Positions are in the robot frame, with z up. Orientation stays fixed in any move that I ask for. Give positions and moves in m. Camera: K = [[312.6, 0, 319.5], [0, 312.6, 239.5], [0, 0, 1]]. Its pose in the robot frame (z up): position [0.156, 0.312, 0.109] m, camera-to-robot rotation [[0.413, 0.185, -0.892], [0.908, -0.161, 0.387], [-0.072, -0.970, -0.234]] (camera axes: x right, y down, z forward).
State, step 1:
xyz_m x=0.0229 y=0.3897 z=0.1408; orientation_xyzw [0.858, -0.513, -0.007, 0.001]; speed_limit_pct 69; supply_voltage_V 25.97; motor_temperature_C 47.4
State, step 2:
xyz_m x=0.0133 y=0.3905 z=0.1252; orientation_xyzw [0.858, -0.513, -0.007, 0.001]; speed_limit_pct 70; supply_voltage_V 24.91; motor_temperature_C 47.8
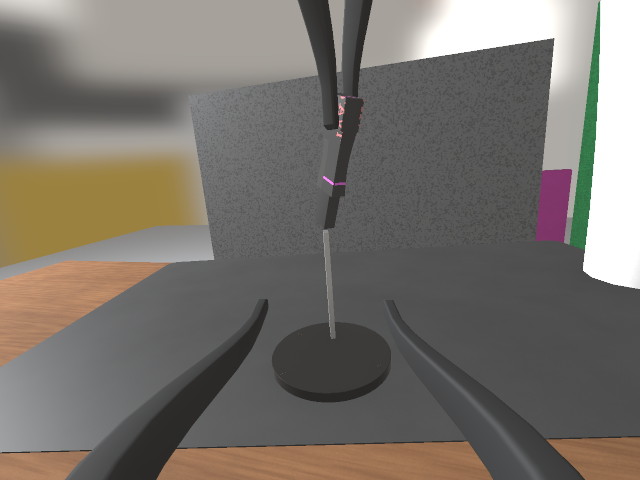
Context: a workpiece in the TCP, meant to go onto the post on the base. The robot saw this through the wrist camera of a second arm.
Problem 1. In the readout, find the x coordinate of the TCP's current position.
0.0133 m
